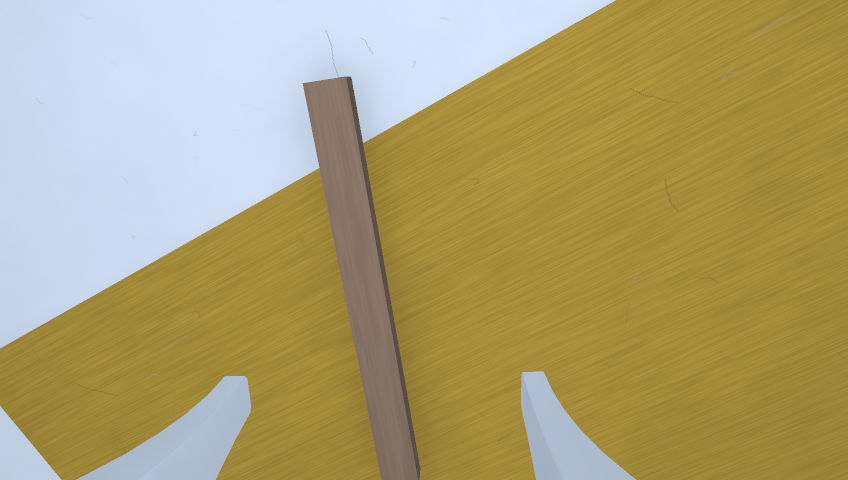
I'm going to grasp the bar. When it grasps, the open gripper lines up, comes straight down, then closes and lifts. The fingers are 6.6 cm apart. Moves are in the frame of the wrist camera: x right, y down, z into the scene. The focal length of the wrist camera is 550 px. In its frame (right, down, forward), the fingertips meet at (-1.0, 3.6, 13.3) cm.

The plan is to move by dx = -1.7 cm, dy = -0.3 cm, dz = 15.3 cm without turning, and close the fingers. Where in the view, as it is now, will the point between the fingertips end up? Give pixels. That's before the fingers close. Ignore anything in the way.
(371, 304)

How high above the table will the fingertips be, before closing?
0.6 cm

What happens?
It's held firmly, and lifts cleanly.

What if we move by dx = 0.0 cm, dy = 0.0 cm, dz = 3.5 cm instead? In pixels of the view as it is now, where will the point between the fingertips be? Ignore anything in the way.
(392, 360)

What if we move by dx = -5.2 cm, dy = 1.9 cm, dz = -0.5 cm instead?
(157, 479)

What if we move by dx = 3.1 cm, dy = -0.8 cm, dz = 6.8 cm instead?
(483, 317)

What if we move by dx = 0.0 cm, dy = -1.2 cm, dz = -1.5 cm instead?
(378, 351)

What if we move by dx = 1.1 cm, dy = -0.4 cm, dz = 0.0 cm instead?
(431, 373)

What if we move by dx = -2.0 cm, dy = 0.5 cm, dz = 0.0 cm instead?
(299, 413)
